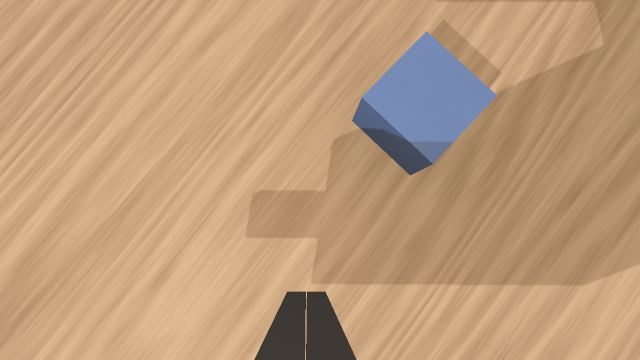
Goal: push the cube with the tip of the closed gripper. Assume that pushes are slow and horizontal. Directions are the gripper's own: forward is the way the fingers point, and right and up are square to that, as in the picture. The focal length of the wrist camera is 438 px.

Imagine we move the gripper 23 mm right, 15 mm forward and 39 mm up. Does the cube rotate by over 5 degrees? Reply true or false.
false
